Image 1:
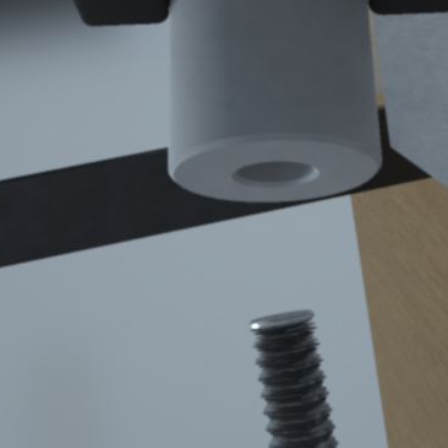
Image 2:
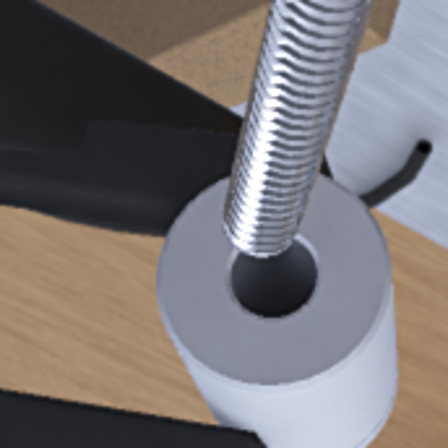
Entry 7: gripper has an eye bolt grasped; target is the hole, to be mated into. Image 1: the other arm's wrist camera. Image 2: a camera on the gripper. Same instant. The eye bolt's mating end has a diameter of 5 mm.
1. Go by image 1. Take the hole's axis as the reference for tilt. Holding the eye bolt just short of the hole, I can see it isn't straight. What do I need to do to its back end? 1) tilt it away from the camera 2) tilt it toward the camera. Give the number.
2
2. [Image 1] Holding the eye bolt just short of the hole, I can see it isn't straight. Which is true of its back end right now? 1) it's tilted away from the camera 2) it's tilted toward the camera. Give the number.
1
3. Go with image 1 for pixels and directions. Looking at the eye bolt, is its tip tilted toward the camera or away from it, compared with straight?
toward
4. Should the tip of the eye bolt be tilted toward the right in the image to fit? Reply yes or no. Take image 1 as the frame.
yes
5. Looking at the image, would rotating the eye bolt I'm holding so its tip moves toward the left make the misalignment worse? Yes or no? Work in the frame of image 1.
Yes
